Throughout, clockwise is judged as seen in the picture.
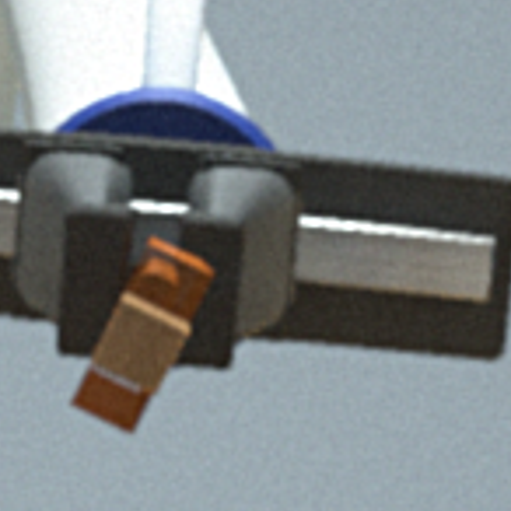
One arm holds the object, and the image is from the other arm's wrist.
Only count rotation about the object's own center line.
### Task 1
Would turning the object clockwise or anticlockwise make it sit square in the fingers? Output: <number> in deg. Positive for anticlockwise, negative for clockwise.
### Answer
+21

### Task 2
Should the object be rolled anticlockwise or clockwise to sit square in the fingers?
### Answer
anticlockwise
